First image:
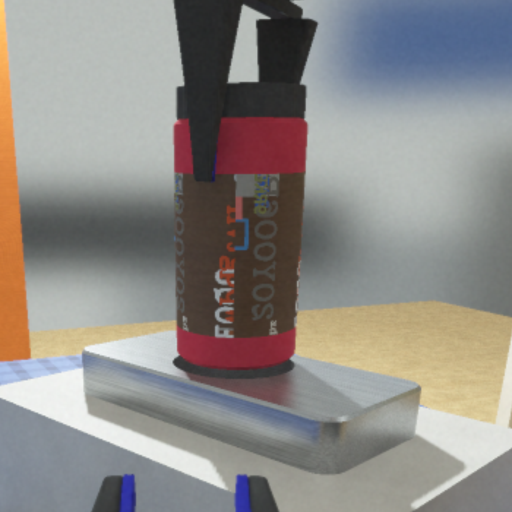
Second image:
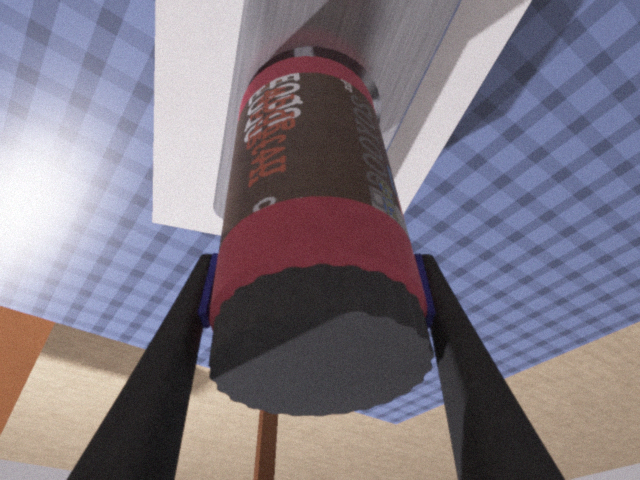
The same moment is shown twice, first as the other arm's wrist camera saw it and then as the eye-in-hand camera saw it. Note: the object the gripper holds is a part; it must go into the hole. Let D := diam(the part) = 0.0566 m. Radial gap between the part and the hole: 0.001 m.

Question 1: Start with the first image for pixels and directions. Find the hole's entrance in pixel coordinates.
(233, 362)

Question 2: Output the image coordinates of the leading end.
(235, 353)

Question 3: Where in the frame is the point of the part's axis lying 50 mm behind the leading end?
(237, 246)

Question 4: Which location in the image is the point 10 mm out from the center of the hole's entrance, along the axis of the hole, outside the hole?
(234, 341)

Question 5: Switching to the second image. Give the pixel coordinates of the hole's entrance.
(312, 115)

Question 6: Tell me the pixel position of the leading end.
(307, 120)

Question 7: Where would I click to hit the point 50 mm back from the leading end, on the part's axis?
(311, 199)

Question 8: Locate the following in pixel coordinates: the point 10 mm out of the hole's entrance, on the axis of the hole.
(312, 128)

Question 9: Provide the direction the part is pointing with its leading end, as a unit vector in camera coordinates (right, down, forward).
[-0.05, -0.73, 0.68]

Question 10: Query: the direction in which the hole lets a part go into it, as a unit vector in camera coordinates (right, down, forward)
[0.00, -0.73, 0.68]

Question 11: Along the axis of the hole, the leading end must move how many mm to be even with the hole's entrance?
3.9 mm

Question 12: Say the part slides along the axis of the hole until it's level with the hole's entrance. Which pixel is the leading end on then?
(307, 115)

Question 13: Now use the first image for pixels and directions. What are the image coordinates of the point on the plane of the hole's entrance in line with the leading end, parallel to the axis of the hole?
(235, 361)

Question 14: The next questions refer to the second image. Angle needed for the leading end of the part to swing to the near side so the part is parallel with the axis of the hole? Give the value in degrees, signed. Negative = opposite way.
0

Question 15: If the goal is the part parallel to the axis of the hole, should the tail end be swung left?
yes

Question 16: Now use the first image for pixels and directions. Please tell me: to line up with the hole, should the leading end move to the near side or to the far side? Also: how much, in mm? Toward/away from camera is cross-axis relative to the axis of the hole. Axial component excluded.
near side, 2.1 mm

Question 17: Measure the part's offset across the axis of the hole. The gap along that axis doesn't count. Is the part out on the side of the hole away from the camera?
Yes
